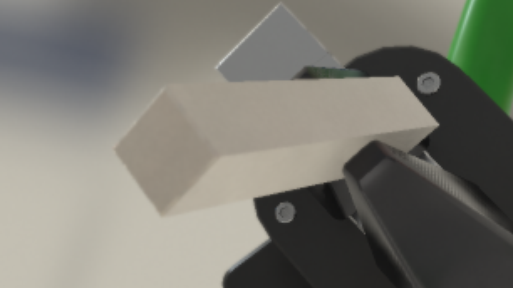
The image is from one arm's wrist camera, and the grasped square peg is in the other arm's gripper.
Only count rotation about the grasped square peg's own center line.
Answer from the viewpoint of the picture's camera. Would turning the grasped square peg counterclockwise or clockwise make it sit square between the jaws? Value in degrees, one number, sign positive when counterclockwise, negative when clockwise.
4
